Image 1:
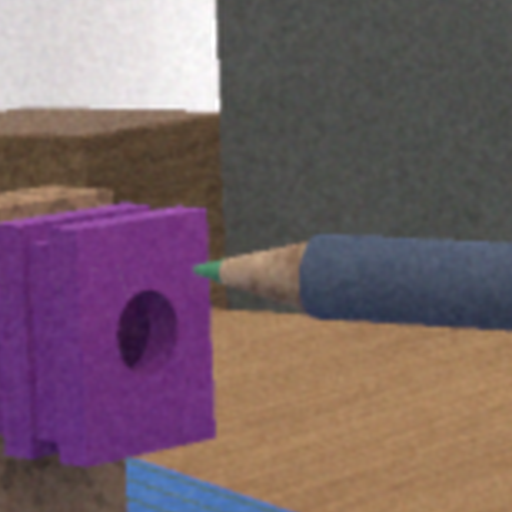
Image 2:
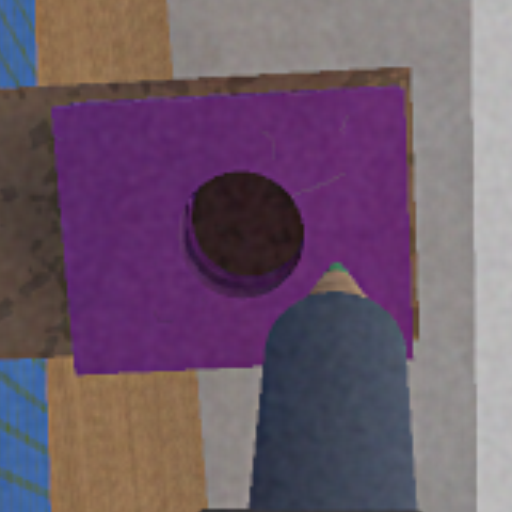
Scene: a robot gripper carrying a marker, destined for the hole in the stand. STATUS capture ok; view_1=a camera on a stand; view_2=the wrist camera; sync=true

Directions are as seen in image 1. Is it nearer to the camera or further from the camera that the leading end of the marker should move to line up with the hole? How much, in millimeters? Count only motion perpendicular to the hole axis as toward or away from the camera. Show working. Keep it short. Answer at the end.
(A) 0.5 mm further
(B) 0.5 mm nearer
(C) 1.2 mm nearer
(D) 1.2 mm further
Leading end at (195, 270), hole at (147, 332)
Gap along the axis ≈ 9.8 mm
Pushed straight in, it lands at (158, 267)
Its miss has a component of 4.3 px further from the camera
Scale that way ≈ 3.7 px/mm
Offset = 4.3 / 3.7 = 1.2 mm
Answer: C
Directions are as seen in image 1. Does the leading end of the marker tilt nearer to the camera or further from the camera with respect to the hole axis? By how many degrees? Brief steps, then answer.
If it were straight, the marker would be seen about 46° from end-on
It's seen about 61° from end-on
Its rear end leans 61 - 46 = 15° further from the camera, so its leading end points nearer to the camera
Answer: Nearer, 15°
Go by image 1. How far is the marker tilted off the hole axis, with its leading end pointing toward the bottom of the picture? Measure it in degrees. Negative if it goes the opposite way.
+2
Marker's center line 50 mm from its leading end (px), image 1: (439, 283)
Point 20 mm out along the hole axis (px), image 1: (224, 340)
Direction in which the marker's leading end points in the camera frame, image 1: [-0.84, -0.06, 0.54]
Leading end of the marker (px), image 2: (336, 268)
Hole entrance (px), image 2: (241, 235)
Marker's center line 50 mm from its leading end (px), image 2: (333, 464)
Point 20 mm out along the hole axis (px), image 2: (232, 253)
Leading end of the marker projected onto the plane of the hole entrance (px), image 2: (336, 258)
